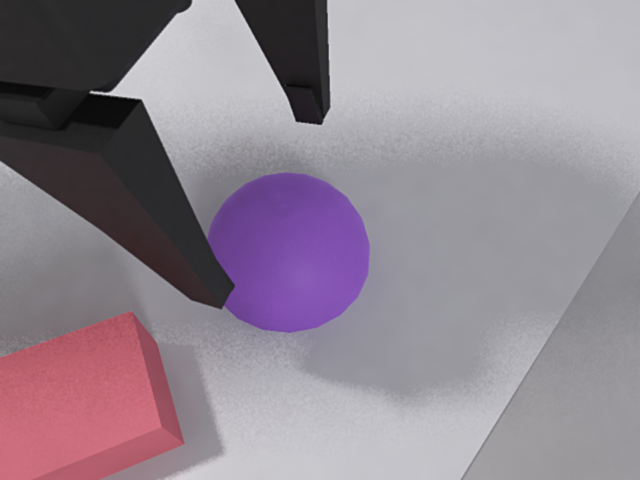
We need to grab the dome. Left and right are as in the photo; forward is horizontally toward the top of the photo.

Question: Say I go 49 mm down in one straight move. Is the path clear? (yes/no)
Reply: no
